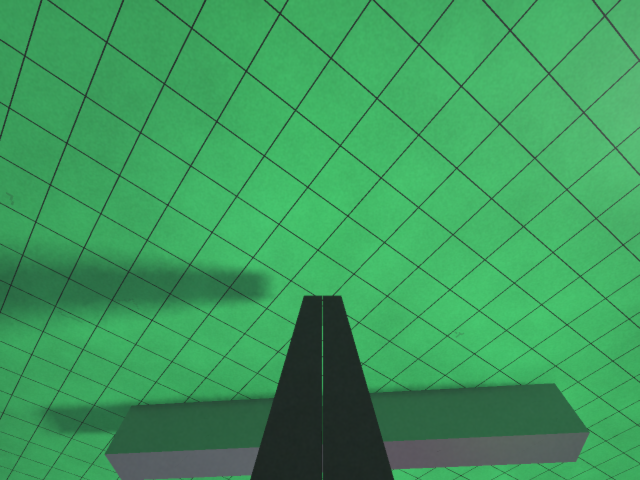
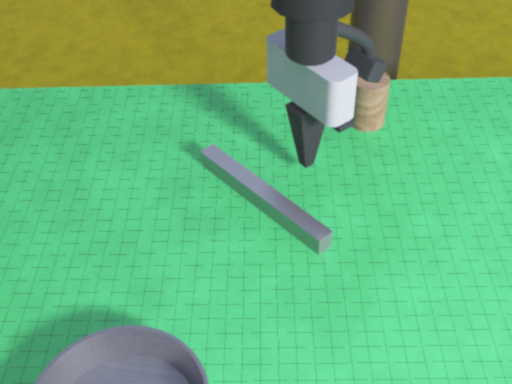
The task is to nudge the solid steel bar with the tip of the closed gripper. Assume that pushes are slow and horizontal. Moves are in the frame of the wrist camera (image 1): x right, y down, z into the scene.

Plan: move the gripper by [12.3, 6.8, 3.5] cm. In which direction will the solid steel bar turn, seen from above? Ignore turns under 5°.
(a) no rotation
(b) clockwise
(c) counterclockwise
b

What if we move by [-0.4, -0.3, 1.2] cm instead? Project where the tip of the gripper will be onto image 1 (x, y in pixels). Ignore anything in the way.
[311, 291]
